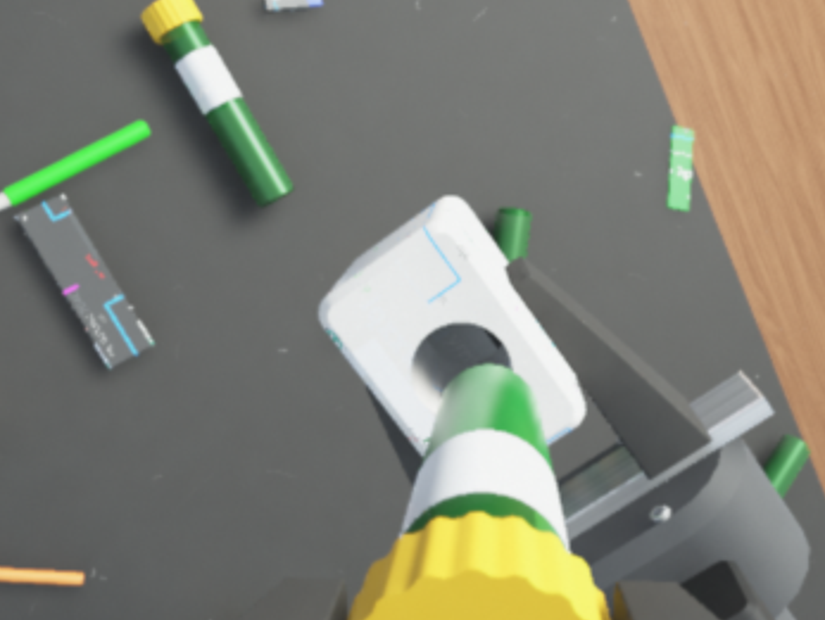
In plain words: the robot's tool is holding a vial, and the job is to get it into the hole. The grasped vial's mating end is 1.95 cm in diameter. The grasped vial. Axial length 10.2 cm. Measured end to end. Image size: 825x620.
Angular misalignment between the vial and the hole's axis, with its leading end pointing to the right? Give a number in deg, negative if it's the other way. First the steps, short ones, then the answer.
Leading end at [488, 413]
50 mm back along its center line: [485, 499]
If it were straight, that would be at [490, 534]
The difference has a component of 6.9 px to the left
At about 7.27 px/mm, that's 6.9 / 7.27 = 0.9 mm
Its back end leans asin(0.9 / 50) = 1° that way, so its leading end points to the right
So: 1

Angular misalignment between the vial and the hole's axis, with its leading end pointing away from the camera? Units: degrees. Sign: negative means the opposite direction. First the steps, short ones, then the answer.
Leading end at [488, 413]
50 mm back along its center line: [485, 499]
If it were straight, that would be at [490, 534]
The difference has a component of 34.0 px nearer to the camera
At about 6.66 px/mm, that's 34.0 / 6.66 = 5.1 mm
Its back end leans asin(5.1 / 50) = 6° that way, so its leading end points further from the camera
So: 6

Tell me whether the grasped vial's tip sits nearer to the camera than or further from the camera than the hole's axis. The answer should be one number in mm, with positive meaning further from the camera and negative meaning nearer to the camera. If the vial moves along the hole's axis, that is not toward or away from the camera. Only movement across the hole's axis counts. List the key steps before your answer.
Leading end at [488, 413], hole at [461, 371]
Gap along the axis ≈ 29.5 mm
Pushed straight in, it lands at [488, 370]
Its miss has a component of 2.3 px nearer to the camera
Scale that way ≈ 4.28 px/mm
Offset = 2.3 / 4.28 = 0.5 mm
So: -0.5

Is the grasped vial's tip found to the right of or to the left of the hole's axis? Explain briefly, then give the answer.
Leading end at [488, 413], hole at [461, 371]
Gap along the axis ≈ 29.5 mm
Pushed straight in, it lands at [488, 370]
Its miss has a component of 26.5 px to the right
Scale that way ≈ 4.47 px/mm
Offset = 26.5 / 4.47 = 5.9 mm
So: right

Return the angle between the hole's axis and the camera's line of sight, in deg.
17 deg

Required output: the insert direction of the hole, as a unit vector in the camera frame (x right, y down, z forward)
[0.01, -0.26, 0.97]

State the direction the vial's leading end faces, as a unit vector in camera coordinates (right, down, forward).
[0.03, -0.15, 0.99]

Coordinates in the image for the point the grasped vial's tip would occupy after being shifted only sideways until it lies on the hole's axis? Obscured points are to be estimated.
[457, 415]
